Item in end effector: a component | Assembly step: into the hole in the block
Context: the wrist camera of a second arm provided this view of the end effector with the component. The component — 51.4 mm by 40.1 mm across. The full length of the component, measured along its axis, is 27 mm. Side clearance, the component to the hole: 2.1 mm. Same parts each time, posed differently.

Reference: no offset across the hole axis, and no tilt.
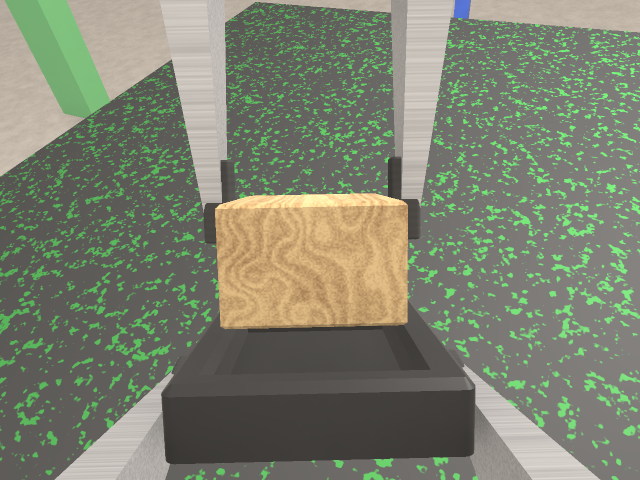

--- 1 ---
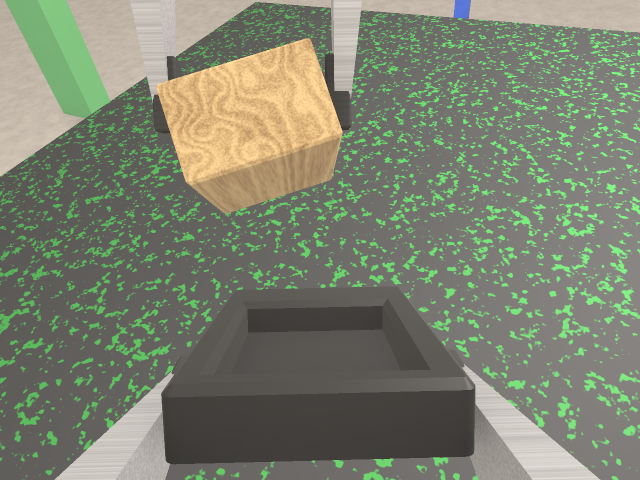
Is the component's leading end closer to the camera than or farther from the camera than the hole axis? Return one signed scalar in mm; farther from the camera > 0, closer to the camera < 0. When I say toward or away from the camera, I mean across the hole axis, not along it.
+19

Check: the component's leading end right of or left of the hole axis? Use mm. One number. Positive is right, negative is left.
-11

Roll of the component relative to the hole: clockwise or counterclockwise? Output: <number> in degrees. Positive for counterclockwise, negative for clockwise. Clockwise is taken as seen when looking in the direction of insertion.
+3

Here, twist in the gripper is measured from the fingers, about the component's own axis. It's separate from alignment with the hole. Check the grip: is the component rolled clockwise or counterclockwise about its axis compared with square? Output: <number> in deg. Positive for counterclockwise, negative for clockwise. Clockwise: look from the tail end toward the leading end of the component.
+1
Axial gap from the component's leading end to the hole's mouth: 39 mm

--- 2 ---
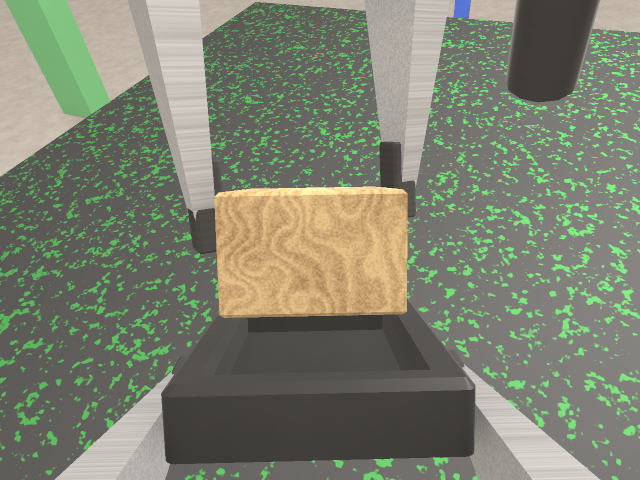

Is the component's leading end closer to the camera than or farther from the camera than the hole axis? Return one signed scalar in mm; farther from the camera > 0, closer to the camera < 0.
0

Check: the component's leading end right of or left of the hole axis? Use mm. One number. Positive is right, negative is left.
0

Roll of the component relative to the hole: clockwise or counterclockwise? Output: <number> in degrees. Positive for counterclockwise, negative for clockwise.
0

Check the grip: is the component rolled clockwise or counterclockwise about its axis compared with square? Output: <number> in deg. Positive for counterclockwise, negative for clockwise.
-25
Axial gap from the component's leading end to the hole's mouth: 10 mm
